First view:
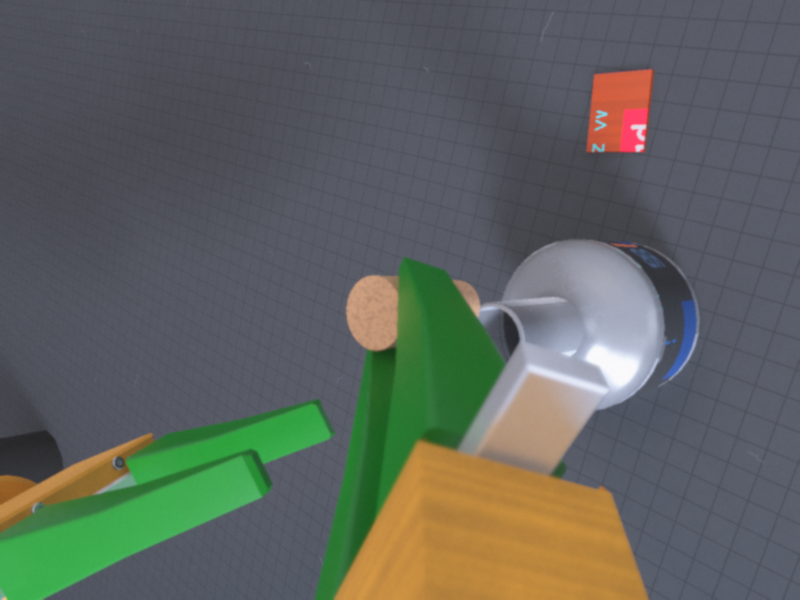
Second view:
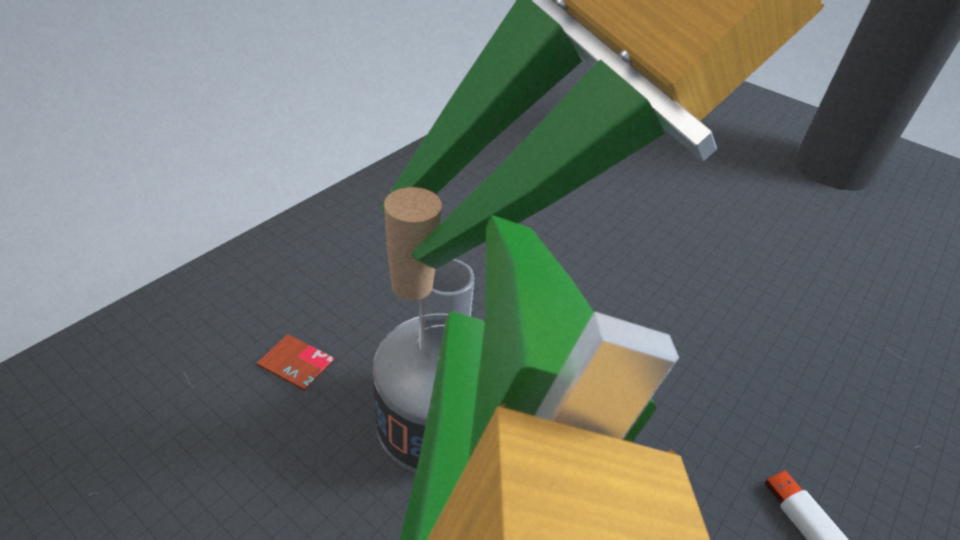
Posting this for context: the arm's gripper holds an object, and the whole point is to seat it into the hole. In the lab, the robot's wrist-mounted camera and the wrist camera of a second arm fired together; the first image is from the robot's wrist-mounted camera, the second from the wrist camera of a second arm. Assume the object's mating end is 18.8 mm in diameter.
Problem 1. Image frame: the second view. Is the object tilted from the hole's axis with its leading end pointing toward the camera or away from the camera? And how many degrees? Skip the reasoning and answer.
0 degrees
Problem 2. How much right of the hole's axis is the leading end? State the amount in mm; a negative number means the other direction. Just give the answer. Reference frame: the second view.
-13.7
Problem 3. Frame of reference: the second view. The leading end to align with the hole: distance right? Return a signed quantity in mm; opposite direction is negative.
13.7
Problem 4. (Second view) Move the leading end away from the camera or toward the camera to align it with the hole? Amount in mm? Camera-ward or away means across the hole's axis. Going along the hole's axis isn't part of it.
6.9 mm away
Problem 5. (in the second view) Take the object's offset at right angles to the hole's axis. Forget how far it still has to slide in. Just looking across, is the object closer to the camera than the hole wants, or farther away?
closer
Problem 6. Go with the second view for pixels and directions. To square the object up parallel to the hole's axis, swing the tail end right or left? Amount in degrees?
0 degrees
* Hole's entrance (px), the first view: [491, 338]
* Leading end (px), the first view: [458, 305]
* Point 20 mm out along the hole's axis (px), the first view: [453, 344]
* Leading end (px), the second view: [412, 286]
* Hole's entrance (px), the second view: [447, 275]
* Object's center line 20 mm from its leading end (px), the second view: [412, 247]
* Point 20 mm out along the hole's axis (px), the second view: [449, 237]
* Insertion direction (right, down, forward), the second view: [-0.08, 0.73, 0.68]
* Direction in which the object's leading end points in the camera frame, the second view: [-0.08, 0.73, 0.67]
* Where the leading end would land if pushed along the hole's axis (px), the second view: [412, 286]
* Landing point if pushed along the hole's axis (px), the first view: [458, 305]
